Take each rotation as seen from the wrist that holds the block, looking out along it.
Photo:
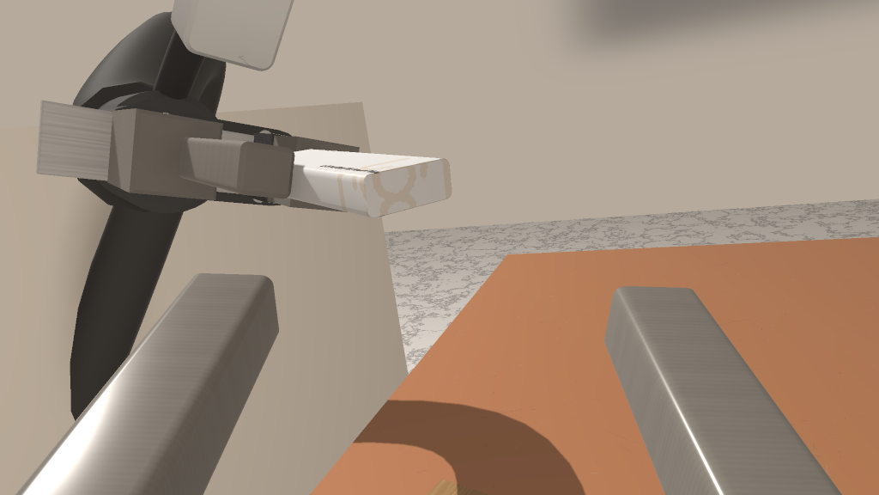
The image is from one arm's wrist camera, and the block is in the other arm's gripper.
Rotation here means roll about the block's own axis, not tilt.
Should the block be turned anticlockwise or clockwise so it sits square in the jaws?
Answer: Anticlockwise
